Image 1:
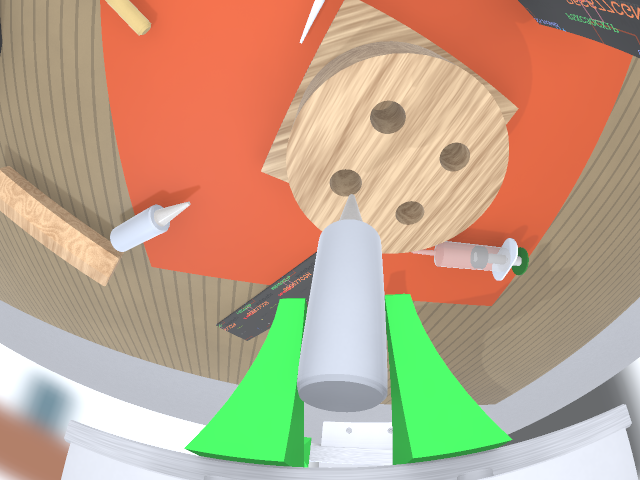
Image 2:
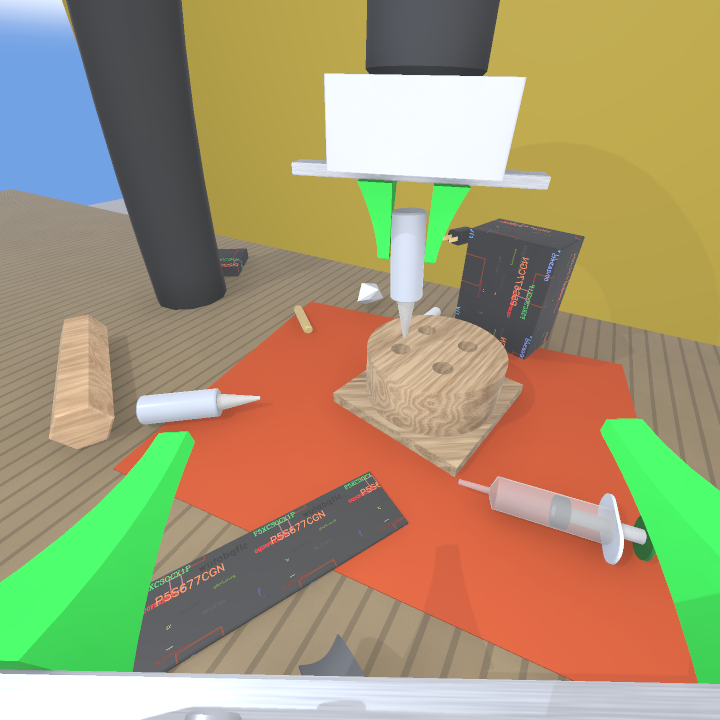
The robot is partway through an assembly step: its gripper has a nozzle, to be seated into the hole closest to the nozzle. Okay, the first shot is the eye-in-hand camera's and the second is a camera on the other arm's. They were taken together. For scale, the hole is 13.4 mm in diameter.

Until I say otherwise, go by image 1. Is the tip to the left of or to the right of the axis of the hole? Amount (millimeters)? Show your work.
Tip at [351, 196], hole at [345, 183]
Gap along the axis ≈ 9.9 mm
Pushed straight in, it lands at [350, 183]
Its miss has a component of 5.1 px to the right
Scale that way ≈ 2.41 px/mm
Offset = 5.1 / 2.41 = 2.1 mm
Answer: 2.1 mm right

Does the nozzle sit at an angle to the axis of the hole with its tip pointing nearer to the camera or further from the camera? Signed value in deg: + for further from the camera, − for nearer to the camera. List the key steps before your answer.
If it were straight, the nozzle would be seen about 35° from end-on
It's seen about 31° from end-on
Its tail end leans 35 - 31 = 4° nearer to the camera, so its tip points further from the camera
Answer: +4

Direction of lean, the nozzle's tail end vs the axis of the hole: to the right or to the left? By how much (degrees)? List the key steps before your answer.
Tip at [351, 196]
50 mm back along its center line: [347, 294]
If it were straight, that would be at [357, 301]
The difference has a component of 9.5 px to the left
At about 3.69 px/mm, that's 9.5 / 3.69 = 2.6 mm
Its tail end leans asin(2.6 / 50) = 3° that way, so its tip points to the right
Answer: 3° left
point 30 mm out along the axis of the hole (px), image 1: [347, 230]
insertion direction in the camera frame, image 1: [0.04, -0.67, 0.74]
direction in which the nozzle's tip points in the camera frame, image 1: [0.10, -0.63, 0.77]
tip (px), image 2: [404, 337]
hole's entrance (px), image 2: [400, 348]
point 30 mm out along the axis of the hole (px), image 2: [404, 309]
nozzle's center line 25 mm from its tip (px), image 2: [406, 302]
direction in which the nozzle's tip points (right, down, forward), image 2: [0.04, 0.85, 0.53]
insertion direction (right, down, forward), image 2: [0.00, 0.81, 0.58]
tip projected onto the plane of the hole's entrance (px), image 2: [403, 349]
